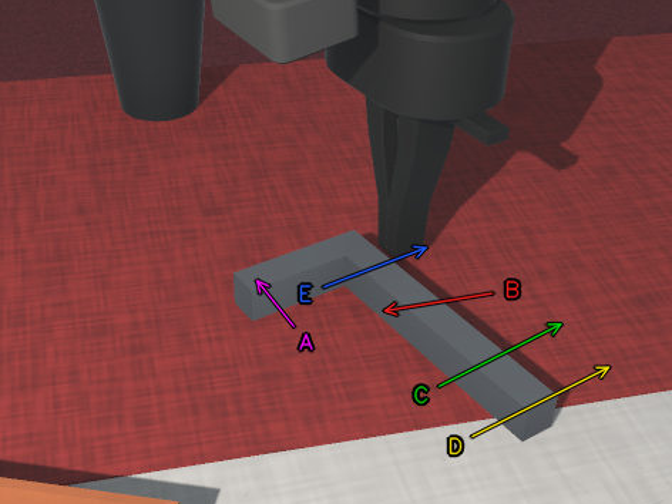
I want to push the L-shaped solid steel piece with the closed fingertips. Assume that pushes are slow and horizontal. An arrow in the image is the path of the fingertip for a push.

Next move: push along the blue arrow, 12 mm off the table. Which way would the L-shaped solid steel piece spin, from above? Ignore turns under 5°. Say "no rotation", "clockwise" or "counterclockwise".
clockwise
